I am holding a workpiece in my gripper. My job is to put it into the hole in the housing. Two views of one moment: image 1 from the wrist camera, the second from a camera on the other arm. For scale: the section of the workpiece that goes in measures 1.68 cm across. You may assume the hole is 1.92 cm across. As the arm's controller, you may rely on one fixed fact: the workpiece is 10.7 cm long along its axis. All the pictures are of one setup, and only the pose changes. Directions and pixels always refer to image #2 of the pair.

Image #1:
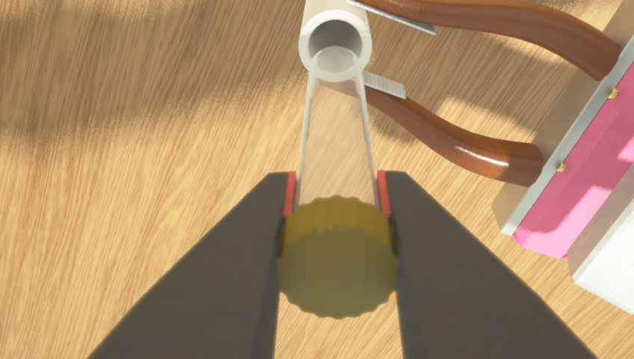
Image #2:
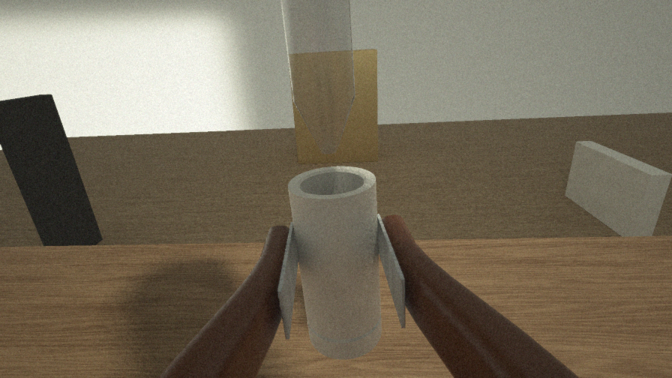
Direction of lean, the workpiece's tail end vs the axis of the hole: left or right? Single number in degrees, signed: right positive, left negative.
0
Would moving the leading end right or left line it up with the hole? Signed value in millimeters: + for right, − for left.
0.0
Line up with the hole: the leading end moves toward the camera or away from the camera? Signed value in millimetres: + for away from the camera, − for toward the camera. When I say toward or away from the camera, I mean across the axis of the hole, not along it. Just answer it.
0.0
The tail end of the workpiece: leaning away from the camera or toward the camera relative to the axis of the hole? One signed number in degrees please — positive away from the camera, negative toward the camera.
0
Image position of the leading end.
[329, 151]
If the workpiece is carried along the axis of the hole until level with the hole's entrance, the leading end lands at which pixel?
[331, 180]
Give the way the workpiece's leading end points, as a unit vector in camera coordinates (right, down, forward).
[0.08, 0.92, 0.38]

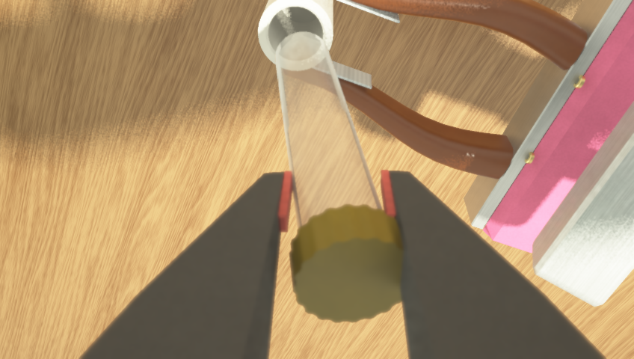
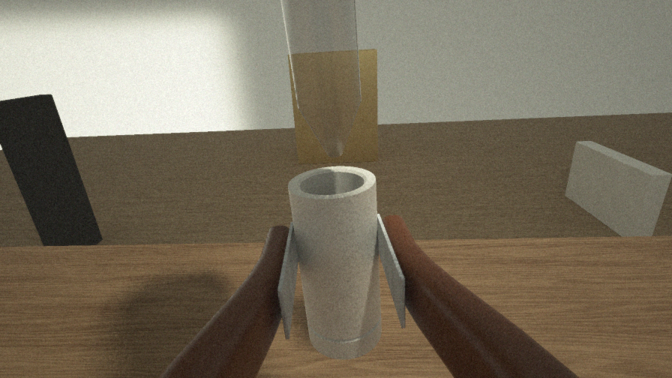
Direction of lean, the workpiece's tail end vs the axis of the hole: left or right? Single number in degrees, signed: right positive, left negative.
-1
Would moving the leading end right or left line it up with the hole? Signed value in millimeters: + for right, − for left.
-1.6
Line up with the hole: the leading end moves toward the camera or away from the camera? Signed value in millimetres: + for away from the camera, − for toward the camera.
0.8
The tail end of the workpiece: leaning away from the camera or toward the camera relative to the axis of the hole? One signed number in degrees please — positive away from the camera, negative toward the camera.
-9
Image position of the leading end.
[334, 154]
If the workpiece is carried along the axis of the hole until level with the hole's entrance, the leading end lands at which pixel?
[337, 181]
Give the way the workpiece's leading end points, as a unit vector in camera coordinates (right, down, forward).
[0.10, 0.84, 0.53]

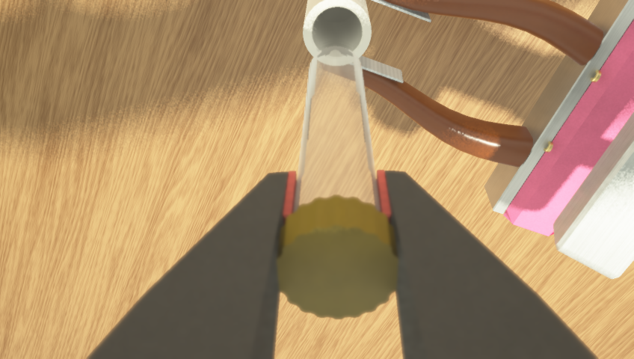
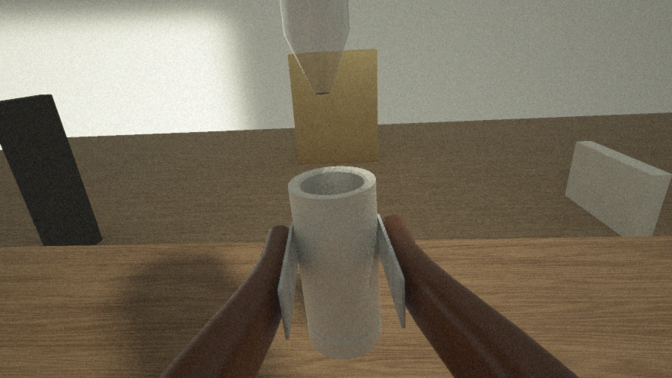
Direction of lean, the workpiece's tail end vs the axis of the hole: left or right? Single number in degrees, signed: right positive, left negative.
0
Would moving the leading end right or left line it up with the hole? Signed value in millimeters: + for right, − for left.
0.3
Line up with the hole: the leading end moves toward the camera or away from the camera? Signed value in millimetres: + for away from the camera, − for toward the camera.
-0.7
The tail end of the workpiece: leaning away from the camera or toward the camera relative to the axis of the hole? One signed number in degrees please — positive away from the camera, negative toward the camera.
0
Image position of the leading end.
[322, 93]
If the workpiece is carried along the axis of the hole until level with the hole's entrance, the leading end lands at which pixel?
[330, 180]
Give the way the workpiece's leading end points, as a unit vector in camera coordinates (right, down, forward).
[0.08, 0.92, 0.38]
